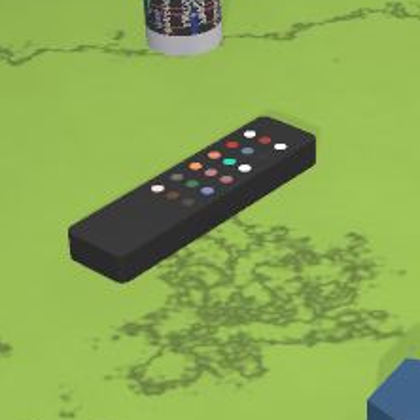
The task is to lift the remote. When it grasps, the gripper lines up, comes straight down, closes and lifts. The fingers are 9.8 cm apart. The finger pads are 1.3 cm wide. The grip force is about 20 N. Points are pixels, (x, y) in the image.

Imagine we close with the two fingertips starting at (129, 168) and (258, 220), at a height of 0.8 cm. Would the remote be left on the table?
No
